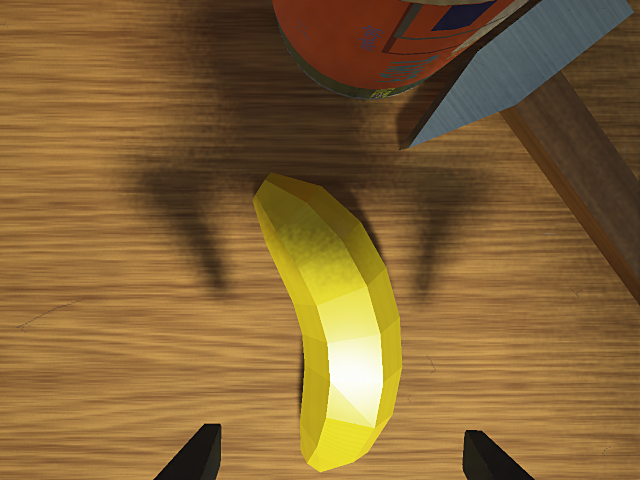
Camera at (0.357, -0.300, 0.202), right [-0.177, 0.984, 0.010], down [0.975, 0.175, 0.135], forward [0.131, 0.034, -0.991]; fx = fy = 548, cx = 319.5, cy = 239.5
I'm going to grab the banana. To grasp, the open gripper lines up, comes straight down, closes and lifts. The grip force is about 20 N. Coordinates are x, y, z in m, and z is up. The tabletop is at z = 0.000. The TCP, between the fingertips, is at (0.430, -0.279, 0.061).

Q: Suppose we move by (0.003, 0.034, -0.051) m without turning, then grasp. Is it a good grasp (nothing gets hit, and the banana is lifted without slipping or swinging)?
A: No.
